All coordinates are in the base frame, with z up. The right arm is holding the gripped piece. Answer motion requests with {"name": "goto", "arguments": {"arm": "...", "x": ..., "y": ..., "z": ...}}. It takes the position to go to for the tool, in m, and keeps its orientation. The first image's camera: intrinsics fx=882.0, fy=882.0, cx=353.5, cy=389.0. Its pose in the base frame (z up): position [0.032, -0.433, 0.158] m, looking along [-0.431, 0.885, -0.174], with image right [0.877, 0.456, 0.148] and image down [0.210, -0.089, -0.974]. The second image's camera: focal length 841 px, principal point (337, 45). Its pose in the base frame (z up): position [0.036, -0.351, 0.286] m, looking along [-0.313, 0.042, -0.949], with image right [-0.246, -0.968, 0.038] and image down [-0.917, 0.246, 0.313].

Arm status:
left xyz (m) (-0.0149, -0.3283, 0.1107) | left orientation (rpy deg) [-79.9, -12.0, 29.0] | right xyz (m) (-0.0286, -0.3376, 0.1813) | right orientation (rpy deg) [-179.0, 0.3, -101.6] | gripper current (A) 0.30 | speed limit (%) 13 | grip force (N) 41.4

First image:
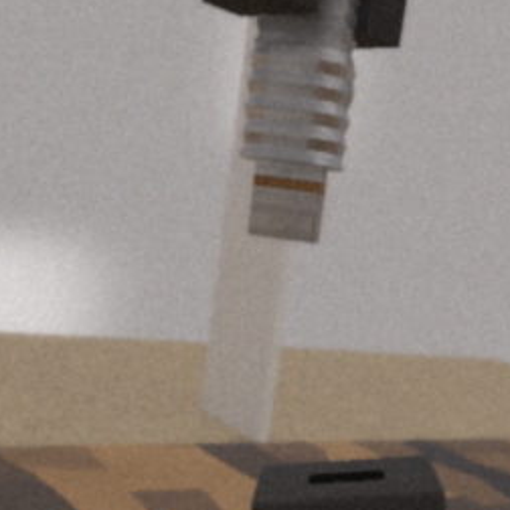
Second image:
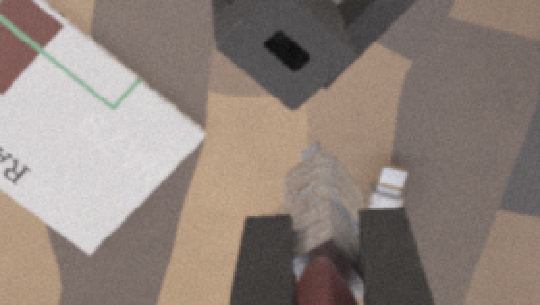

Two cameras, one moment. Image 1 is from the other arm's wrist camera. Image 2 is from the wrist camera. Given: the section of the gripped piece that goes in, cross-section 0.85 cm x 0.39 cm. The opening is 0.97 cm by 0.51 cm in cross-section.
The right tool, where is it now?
(-0.0286, -0.3376, 0.1813)
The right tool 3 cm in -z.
{"name": "goto", "arguments": {"arm": "right", "x": -0.0286, "y": -0.3376, "z": 0.1513}}
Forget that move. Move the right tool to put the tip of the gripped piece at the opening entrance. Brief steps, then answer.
Now at (-0.0286, -0.3376, 0.1813)
Move by (0.0120, 0.0034, -0.0285)
x: -0.0286 + 0.0120 = -0.0166
y: -0.3376 + 0.0034 = -0.3342
z: 0.1813 - 0.0285 = 0.1528
Final answer: {"name": "goto", "arguments": {"arm": "right", "x": -0.0166, "y": -0.3342, "z": 0.1528}}
